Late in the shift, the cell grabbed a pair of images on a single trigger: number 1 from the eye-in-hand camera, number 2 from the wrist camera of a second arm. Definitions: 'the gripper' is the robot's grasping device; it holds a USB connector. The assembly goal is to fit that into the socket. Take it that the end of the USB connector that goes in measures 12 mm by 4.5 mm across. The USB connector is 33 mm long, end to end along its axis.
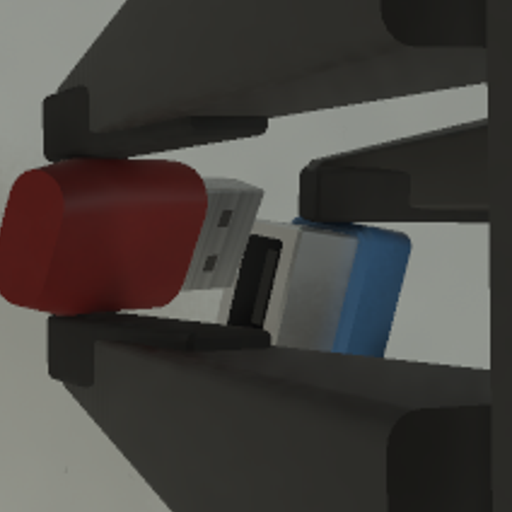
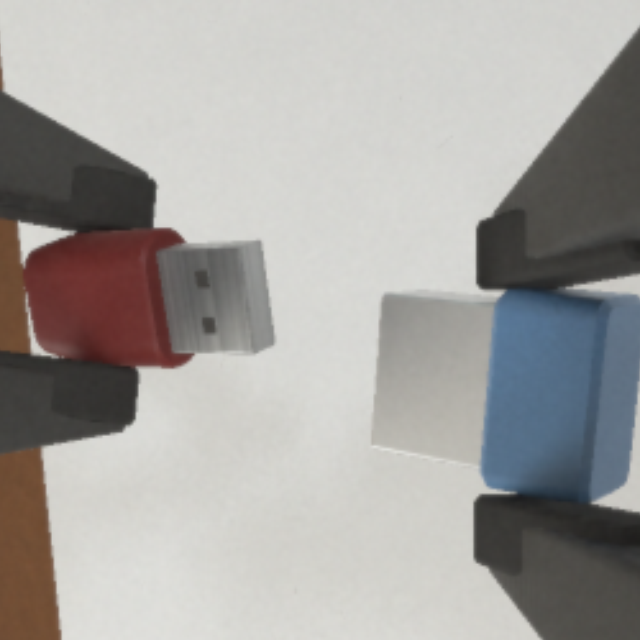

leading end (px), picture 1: (233, 233)
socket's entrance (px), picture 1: (254, 285)
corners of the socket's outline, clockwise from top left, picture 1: (247, 232), (284, 240), (260, 338), (225, 328)
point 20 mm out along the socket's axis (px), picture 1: (151, 275)
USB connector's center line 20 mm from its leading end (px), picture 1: (114, 236)
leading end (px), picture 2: (258, 297)
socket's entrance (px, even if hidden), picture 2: (395, 368)
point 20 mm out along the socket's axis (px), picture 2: (246, 346)
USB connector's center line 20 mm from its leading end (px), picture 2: (124, 299)
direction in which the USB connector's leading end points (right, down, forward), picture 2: [0.78, 0.05, -0.62]
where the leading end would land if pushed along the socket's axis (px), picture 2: (373, 310)
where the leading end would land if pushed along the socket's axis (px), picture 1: (305, 243)
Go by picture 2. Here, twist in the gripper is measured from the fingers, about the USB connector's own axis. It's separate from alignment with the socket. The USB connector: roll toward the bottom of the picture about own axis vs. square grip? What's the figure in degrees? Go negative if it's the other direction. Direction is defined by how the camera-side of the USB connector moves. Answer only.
22
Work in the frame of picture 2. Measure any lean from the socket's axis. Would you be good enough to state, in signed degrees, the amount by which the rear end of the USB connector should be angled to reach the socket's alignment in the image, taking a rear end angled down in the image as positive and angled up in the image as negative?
-6°
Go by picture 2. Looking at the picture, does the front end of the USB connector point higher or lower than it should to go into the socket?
higher
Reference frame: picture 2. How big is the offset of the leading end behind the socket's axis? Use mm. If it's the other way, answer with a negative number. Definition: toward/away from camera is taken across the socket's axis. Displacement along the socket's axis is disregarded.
-6.4
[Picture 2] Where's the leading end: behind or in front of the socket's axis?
in front
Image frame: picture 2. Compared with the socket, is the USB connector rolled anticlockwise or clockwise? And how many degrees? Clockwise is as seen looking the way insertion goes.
10 degrees clockwise
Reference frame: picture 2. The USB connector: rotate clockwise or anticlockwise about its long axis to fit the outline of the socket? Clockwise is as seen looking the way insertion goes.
anticlockwise
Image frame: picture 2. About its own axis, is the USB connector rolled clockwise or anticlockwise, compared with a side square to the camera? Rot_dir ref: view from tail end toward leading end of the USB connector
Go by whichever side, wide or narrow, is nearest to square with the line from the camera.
clockwise
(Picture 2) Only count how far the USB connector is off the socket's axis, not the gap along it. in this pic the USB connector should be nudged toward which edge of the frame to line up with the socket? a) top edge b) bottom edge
b
